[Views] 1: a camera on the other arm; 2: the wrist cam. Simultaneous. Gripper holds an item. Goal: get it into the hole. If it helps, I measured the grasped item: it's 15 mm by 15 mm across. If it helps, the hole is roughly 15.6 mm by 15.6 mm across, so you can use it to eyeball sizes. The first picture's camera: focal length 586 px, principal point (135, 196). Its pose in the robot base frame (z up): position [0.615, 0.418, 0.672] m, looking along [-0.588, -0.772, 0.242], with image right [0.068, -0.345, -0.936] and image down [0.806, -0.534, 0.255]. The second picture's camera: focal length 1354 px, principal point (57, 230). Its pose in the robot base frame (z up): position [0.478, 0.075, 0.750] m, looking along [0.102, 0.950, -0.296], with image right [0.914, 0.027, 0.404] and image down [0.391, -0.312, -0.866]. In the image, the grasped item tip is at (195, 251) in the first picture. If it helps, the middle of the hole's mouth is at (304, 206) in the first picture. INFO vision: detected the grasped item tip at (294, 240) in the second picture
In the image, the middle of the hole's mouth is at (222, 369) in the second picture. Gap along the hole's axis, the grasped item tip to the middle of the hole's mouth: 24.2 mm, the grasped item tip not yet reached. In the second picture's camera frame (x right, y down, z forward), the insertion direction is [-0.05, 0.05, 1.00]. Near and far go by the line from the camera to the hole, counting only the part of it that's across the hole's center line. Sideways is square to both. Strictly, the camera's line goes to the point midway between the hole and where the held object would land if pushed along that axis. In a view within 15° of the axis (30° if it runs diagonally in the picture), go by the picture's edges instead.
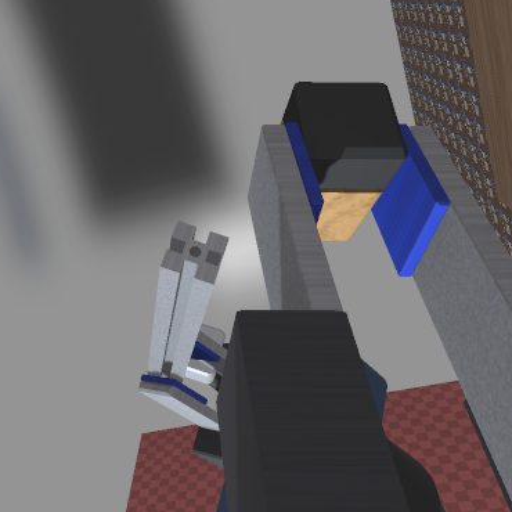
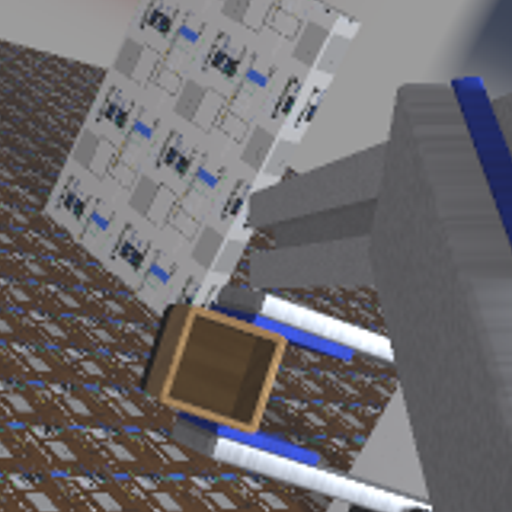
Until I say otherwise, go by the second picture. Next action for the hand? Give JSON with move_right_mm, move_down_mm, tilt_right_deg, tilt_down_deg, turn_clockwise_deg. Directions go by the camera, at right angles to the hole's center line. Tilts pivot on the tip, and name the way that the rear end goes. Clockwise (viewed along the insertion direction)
{"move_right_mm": -7.7, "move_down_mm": 22.1, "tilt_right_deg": 0, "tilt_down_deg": 0, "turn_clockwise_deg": 20}
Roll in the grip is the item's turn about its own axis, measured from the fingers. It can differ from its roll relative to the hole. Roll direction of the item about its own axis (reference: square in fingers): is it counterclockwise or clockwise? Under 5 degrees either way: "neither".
neither
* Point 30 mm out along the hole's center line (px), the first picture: (276, 261)
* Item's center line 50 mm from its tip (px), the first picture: (180, 316)
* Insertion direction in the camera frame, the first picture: [0.02, -0.53, -0.85]
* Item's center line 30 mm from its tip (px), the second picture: (342, 231)
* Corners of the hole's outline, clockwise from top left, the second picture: (195, 313), (278, 342), (250, 425), (167, 397)
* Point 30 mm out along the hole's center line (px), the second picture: (255, 380)
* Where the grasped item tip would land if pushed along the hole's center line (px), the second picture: (264, 245)
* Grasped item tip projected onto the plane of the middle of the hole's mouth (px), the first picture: (205, 206)
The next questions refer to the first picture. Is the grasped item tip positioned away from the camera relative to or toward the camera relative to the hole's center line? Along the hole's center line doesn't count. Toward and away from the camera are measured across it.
Toward
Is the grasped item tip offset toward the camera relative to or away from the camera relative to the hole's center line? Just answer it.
Toward
